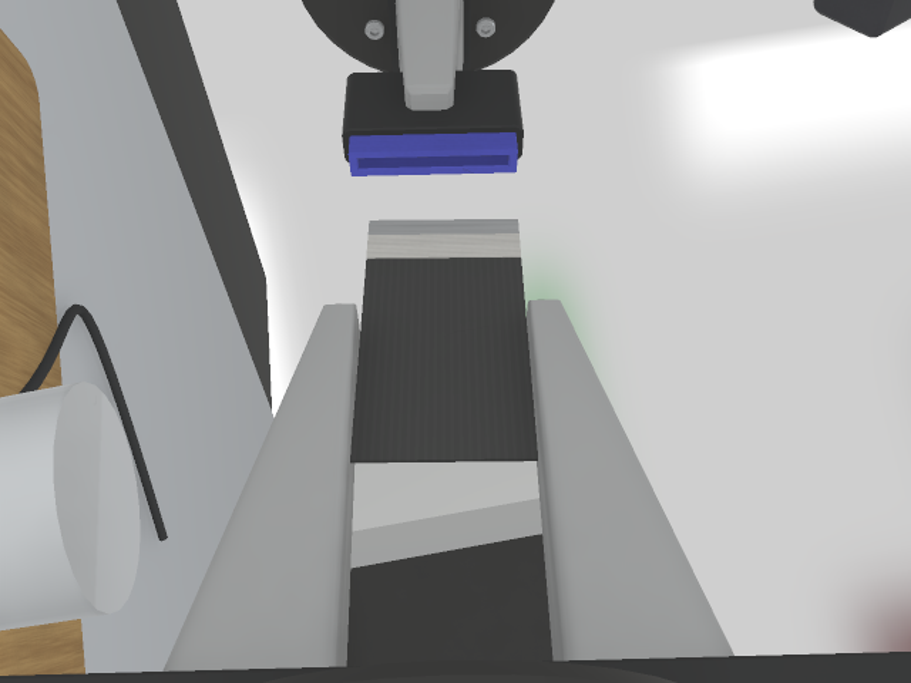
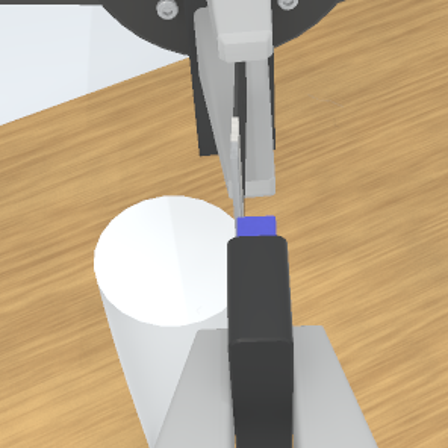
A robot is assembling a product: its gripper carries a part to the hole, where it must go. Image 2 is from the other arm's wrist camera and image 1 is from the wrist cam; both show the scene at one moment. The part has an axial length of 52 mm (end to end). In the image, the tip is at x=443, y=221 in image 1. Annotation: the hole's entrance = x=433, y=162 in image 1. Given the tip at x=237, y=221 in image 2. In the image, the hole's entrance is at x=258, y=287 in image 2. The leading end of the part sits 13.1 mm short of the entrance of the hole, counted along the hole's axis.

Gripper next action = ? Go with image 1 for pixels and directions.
Move the part 1.7 mm left and 3.1 mm closer to the camera. Then slide it straight in.
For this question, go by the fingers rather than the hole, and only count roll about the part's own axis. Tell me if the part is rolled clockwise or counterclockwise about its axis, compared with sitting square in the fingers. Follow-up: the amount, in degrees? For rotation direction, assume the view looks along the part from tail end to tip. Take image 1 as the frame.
0°
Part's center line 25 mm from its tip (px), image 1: x=443, y=321
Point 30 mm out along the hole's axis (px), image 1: x=435, y=276
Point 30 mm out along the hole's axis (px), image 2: x=254, y=159
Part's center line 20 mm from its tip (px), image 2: x=239, y=142
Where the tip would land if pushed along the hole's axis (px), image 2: x=239, y=281
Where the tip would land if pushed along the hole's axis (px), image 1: x=442, y=175
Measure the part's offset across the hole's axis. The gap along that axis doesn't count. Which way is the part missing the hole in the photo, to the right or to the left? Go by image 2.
It's missing it to the left.
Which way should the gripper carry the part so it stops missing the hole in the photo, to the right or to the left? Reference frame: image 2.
It should carry it to the right.
